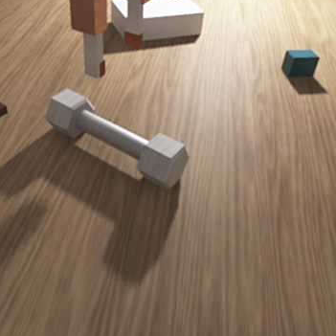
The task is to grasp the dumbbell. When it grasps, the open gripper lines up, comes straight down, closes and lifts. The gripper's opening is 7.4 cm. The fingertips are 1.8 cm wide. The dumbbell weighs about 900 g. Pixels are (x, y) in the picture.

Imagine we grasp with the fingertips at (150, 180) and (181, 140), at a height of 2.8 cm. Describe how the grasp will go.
It slips out of the fingers as they lift.
